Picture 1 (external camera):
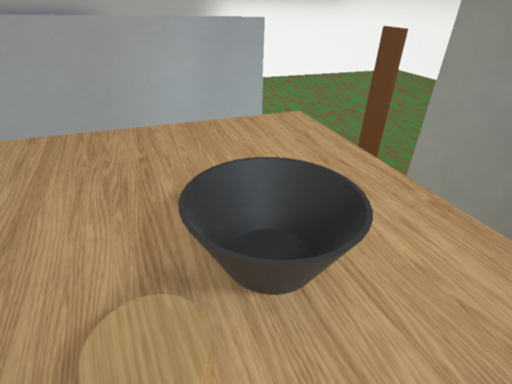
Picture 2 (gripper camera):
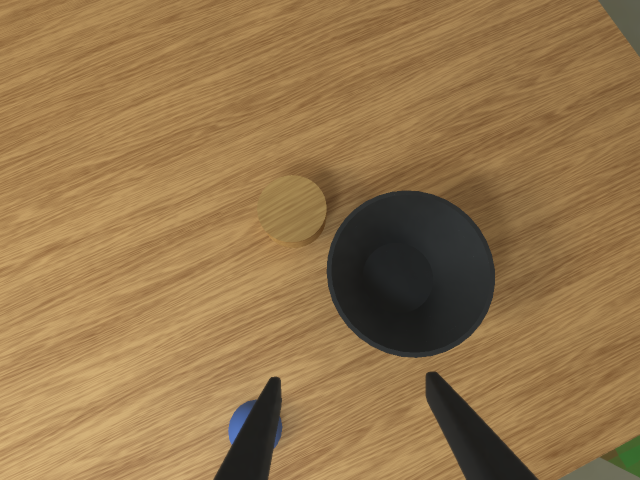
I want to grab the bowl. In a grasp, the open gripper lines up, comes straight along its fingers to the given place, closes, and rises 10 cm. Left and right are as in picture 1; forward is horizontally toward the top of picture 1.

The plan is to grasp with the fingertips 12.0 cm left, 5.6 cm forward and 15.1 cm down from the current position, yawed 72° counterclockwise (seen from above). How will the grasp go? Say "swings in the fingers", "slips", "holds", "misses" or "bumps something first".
swings in the fingers
